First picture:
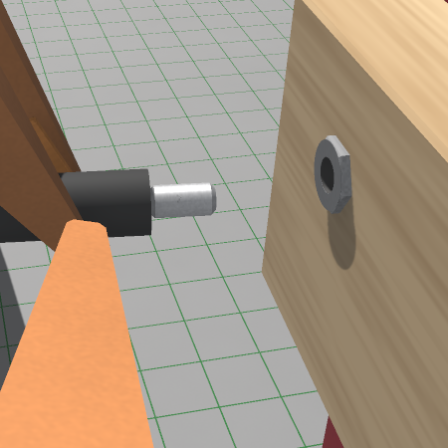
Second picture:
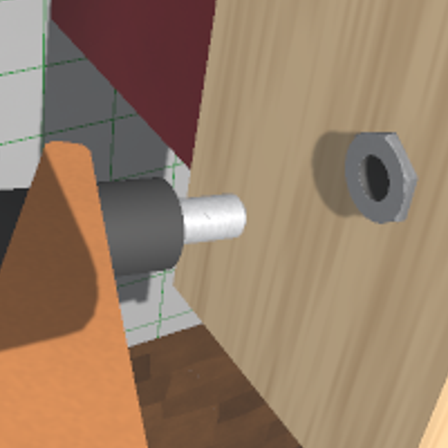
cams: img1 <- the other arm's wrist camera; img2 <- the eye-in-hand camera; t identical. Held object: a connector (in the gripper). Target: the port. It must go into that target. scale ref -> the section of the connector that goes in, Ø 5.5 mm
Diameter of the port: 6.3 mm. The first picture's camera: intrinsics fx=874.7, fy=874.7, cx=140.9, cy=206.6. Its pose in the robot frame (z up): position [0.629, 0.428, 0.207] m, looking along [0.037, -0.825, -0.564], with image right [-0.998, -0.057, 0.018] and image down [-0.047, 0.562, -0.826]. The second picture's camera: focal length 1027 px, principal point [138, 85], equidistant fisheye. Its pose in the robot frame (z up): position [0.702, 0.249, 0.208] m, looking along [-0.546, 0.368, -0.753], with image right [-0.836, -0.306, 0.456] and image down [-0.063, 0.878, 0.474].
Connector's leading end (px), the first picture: [214, 198]
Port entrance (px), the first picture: [327, 175]
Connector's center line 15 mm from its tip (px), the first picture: [125, 203]
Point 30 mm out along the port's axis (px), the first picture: [155, 189]
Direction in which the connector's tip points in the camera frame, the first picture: [1.00, -0.05, 0.05]
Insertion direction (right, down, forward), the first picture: [0.98, -0.09, 0.16]
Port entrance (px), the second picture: [374, 178]
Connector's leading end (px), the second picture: [238, 214]
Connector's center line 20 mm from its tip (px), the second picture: [91, 231]
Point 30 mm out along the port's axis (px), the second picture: [177, 227]
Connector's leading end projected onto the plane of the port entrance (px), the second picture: [364, 183]
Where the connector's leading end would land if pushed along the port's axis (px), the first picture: [329, 188]

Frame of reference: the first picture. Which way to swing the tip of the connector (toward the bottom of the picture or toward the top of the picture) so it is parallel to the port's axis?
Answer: Up

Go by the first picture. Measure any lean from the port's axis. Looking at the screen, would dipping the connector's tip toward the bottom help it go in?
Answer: No

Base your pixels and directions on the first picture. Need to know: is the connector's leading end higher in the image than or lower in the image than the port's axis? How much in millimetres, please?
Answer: 2.3 mm lower

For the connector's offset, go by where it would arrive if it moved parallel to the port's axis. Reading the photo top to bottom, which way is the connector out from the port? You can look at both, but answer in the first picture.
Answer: Toward the bottom

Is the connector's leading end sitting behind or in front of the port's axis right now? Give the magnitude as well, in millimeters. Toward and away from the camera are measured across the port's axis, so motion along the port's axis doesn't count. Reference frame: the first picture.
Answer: 0.6 mm in front

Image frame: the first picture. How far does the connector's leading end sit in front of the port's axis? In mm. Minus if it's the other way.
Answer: +0.6

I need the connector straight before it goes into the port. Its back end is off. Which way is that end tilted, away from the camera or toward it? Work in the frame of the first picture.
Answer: Away from the camera.

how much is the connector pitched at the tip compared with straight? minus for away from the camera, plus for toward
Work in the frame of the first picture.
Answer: +6°

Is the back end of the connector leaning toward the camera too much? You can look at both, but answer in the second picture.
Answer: Yes

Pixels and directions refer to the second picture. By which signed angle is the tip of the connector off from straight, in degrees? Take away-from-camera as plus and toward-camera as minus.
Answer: +3°
